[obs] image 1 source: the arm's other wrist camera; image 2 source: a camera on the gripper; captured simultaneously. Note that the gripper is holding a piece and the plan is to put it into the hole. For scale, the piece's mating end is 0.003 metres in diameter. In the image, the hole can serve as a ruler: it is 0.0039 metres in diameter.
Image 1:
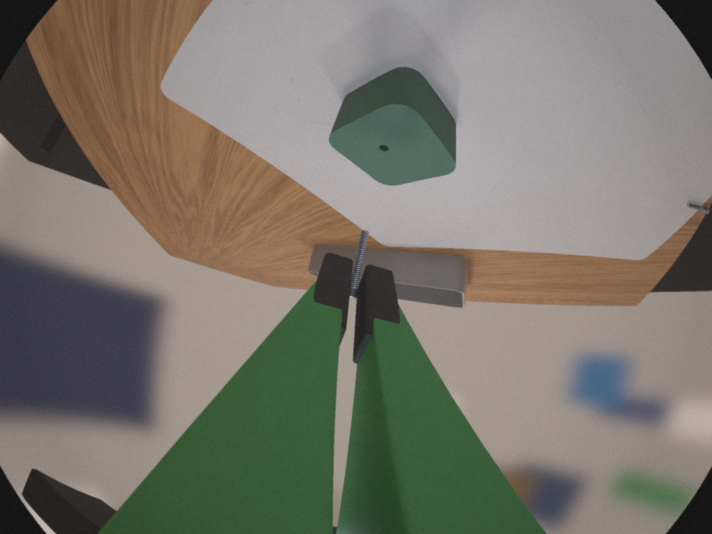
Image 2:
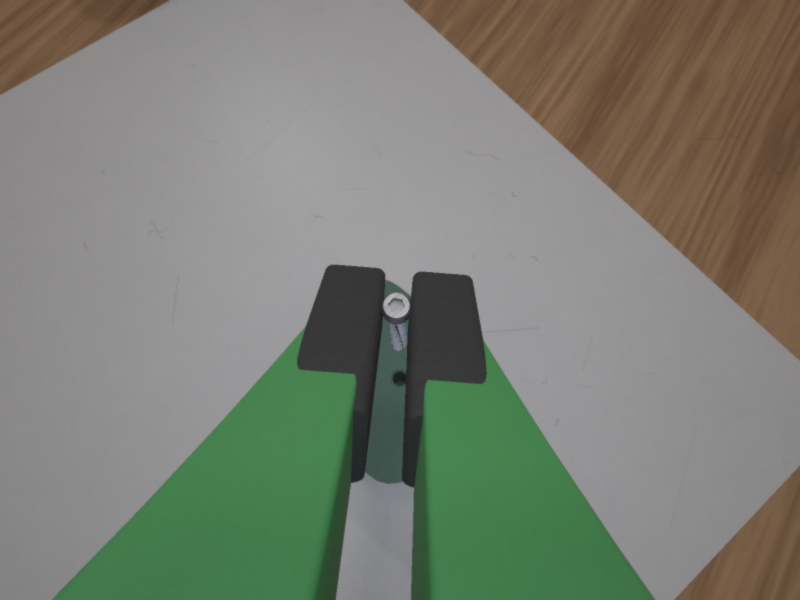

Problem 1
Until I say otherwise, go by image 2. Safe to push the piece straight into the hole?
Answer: Yes. It's lined up and straight, so guide it straight in.
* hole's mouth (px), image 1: (383, 148)
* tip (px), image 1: (365, 231)
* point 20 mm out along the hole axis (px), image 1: (375, 187)
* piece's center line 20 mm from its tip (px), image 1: (353, 286)
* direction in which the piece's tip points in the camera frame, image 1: [0.21, -0.96, 0.18]
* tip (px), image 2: (398, 343)
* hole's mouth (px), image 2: (399, 378)
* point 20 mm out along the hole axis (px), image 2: (398, 362)
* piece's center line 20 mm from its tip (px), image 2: (396, 313)
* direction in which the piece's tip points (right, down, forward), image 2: [0.02, 0.34, 0.94]
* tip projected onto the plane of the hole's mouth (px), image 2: (401, 379)
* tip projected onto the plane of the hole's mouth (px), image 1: (382, 148)
